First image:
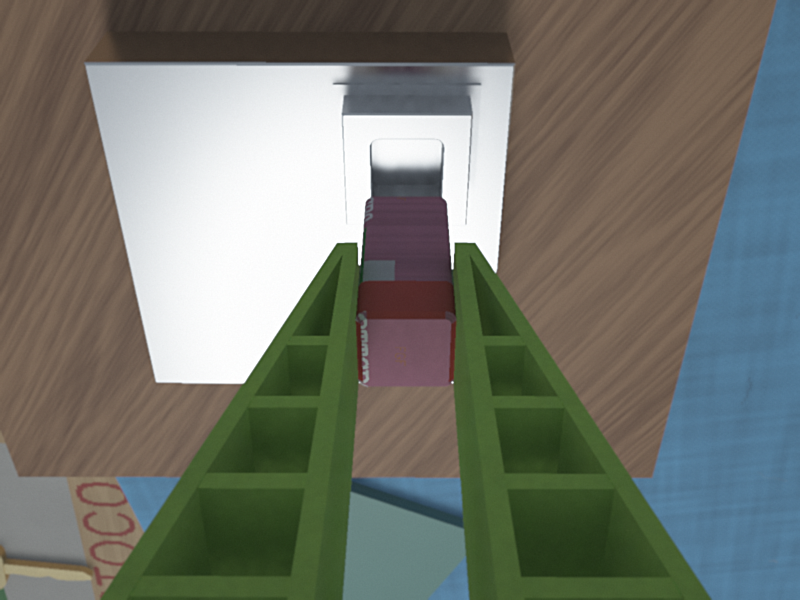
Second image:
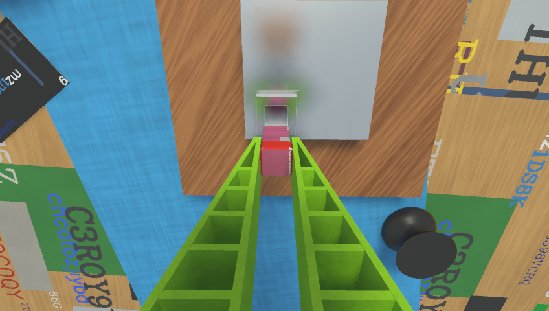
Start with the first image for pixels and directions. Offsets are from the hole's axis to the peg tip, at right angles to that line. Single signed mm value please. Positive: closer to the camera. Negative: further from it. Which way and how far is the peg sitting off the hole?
4.0
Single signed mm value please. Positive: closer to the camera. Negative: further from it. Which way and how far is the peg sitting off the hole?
4.0
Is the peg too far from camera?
No
